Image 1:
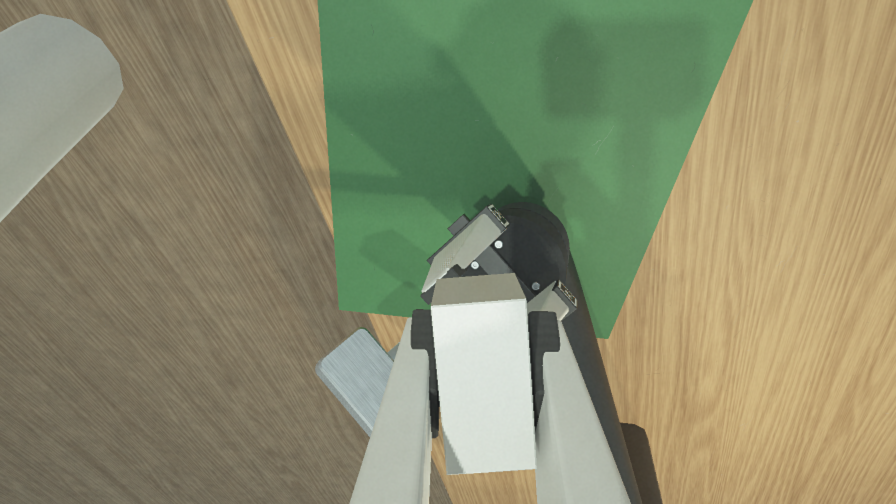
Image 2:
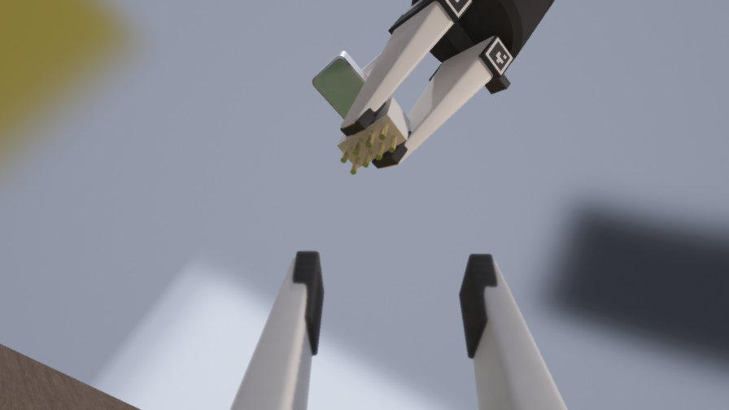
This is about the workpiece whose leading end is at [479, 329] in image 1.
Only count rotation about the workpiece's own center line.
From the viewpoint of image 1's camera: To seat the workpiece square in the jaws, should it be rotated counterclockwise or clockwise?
Clockwise
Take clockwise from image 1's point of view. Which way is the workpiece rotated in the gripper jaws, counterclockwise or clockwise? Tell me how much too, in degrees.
Counterclockwise, 5.5 deg
